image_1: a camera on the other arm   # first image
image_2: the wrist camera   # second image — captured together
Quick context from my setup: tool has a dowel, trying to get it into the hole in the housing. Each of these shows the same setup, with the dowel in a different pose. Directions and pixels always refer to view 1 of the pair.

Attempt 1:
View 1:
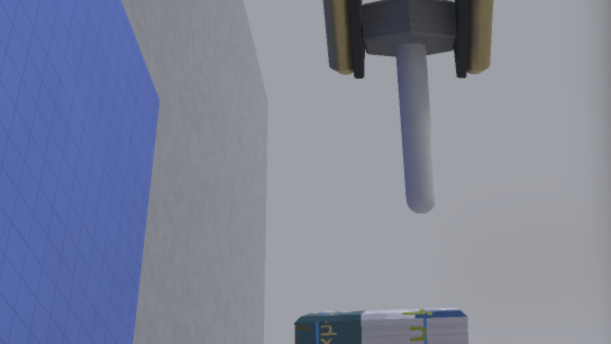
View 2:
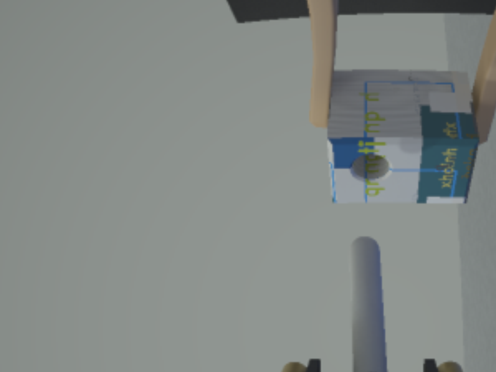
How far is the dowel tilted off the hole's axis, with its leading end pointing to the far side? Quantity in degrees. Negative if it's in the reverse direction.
1

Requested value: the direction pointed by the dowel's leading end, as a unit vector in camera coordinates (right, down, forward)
[0.07, 1.00, 0.01]

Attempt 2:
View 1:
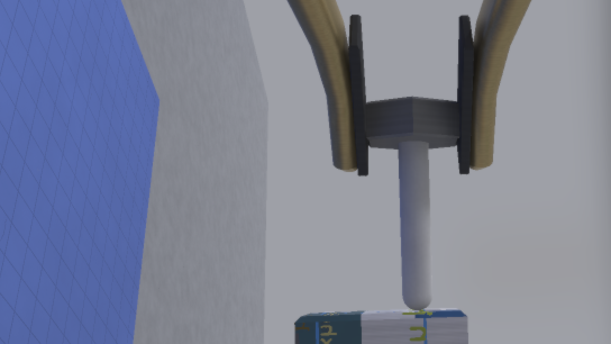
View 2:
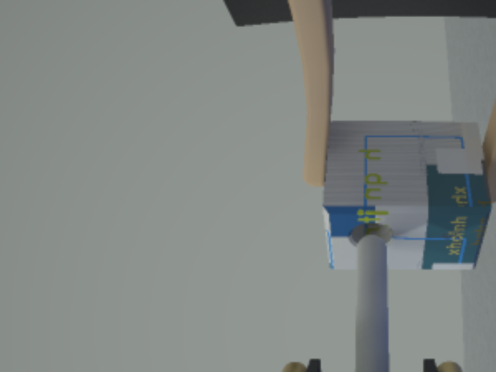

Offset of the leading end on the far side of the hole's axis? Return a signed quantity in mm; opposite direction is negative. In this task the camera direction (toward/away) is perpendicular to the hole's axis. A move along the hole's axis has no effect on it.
0.0

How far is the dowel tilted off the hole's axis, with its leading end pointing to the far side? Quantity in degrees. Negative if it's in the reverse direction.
0

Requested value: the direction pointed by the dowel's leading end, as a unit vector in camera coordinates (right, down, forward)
[0.03, 1.00, -0.01]

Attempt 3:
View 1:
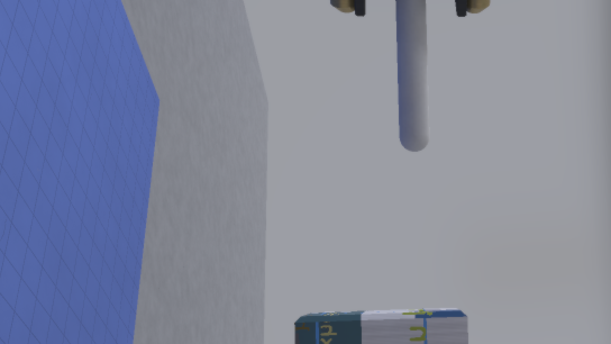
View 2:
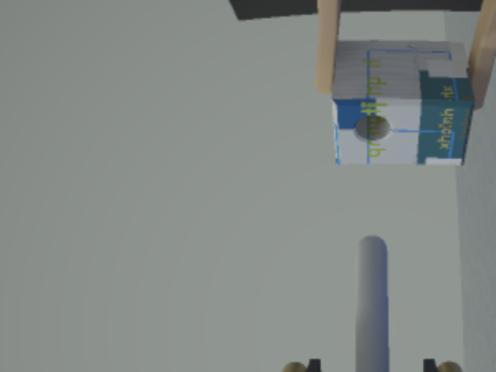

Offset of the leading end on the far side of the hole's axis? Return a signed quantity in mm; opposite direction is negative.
0.0

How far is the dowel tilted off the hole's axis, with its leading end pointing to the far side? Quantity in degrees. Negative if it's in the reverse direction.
0

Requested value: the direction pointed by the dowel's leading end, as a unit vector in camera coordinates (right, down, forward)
[0.03, 1.00, -0.01]
